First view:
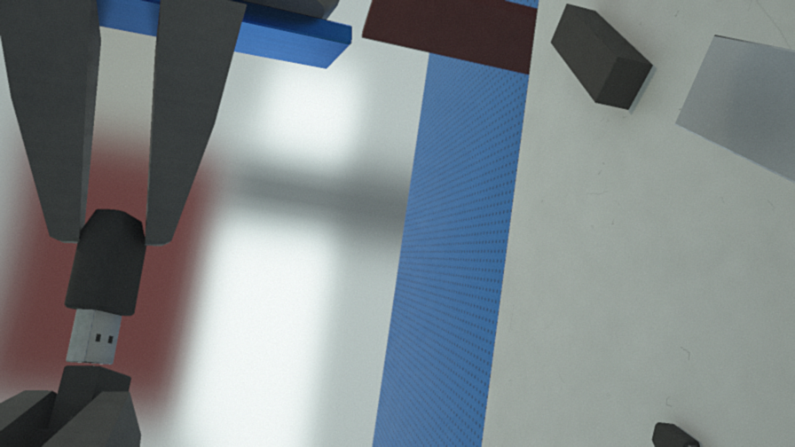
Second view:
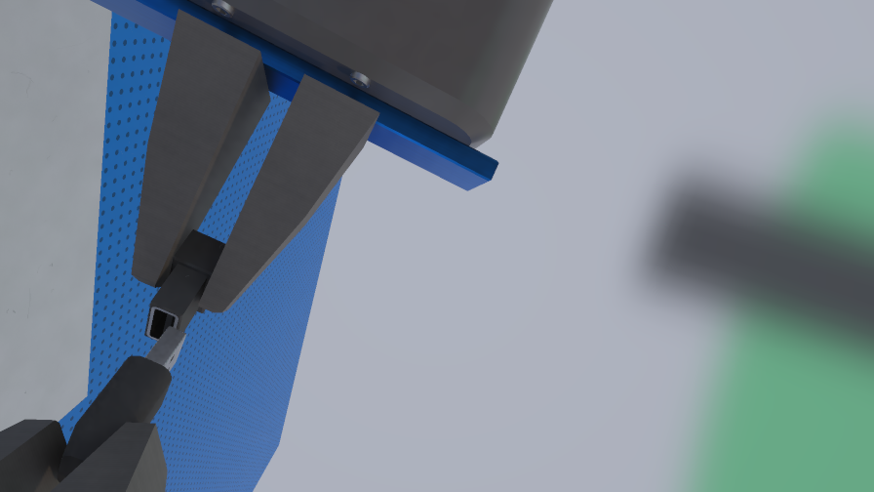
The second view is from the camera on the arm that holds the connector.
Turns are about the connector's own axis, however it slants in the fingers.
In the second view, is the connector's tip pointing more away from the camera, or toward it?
away

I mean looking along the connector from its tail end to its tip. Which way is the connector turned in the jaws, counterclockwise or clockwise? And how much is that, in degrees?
28° clockwise

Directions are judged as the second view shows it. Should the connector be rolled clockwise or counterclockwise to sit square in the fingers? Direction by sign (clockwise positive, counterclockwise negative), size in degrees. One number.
-28

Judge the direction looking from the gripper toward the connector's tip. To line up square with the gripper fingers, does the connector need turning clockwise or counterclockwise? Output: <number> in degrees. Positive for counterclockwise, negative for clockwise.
28
